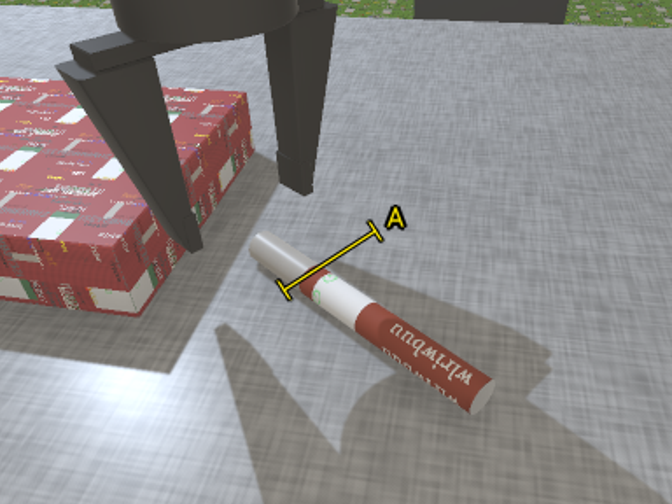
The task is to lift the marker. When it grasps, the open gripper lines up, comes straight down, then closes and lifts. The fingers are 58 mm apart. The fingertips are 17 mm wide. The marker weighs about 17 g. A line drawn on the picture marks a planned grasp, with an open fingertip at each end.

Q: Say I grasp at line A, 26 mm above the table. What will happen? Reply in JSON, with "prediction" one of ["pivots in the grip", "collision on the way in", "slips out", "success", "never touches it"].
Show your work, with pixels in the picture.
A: Open fingertips: (284, 290) and (375, 231)
Way in: clear.
Between the pads: nothing. They close 10 mm short of it.
Answer: {"prediction": "never touches it"}
